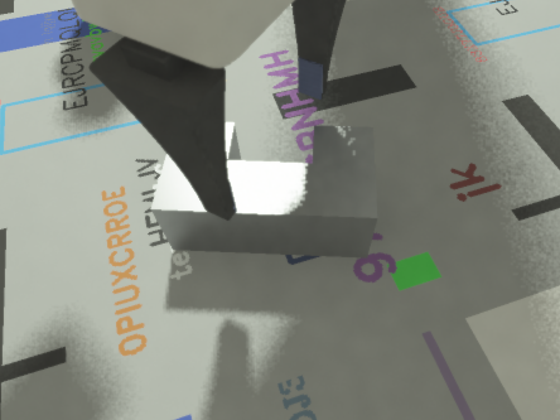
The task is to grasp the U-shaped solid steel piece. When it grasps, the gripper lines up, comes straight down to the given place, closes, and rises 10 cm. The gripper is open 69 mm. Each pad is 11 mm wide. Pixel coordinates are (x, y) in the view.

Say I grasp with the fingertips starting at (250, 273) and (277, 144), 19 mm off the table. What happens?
It's held firmly, and lifts cleanly.
